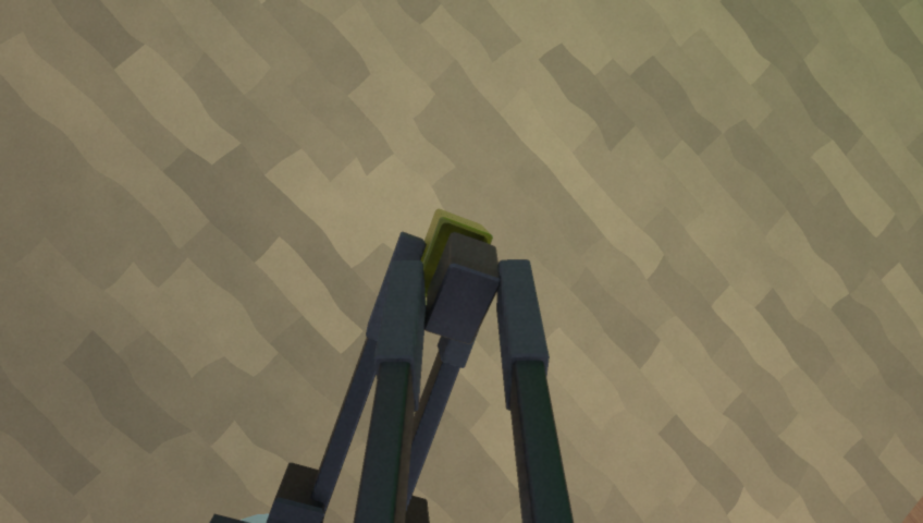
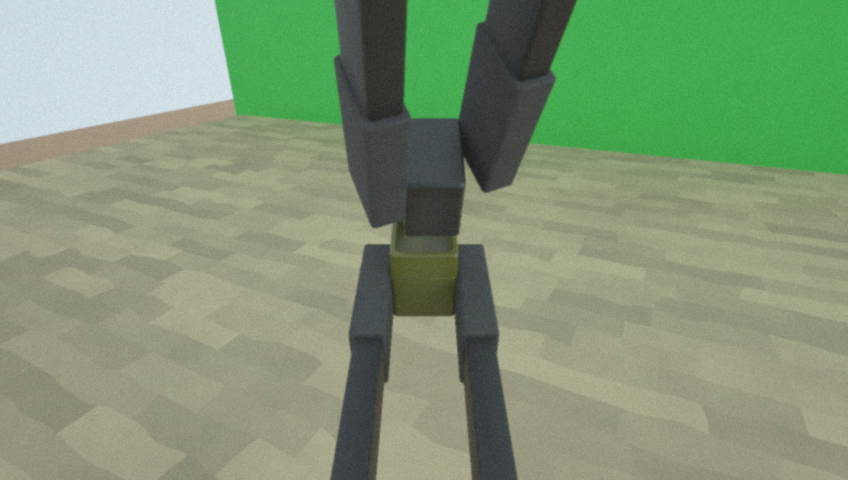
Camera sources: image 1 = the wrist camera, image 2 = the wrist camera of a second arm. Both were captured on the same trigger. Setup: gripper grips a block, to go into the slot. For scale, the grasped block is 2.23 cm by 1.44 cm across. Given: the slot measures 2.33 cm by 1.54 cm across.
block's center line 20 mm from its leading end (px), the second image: (432, 150)
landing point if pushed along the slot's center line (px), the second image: (430, 223)
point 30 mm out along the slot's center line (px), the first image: (462, 289)
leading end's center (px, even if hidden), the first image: (461, 269)

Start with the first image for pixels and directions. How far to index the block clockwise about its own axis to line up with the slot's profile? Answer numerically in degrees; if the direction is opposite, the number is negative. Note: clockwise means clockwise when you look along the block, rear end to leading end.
+1

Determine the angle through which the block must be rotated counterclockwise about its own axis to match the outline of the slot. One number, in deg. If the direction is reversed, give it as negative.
-1

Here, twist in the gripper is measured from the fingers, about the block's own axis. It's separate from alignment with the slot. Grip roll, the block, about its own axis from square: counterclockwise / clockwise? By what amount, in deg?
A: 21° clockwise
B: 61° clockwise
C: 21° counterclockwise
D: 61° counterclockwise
A
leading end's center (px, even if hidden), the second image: (430, 203)
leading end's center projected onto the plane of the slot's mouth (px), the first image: (459, 264)

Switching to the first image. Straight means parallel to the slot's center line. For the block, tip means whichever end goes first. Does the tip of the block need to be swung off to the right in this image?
No.
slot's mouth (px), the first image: (452, 264)
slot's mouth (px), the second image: (423, 224)

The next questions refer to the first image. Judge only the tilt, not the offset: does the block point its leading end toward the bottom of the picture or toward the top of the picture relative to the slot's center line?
up

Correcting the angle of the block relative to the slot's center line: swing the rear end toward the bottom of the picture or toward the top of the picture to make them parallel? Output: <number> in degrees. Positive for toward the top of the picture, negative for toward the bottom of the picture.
+15
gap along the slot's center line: 7.0 mm
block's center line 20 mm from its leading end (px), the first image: (461, 305)
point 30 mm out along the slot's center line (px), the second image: (423, 125)
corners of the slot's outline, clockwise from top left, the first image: (442, 220), (489, 238), (462, 306), (416, 290)
